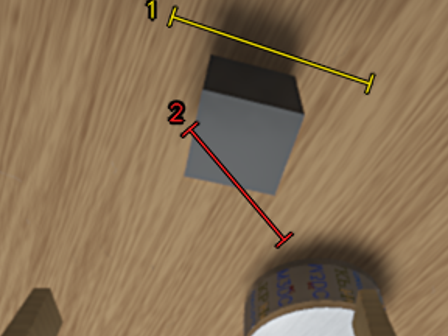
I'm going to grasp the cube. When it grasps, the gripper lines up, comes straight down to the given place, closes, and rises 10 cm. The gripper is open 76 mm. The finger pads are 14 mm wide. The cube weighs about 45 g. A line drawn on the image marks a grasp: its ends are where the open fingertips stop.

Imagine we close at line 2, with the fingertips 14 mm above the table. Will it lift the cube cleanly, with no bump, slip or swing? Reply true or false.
false
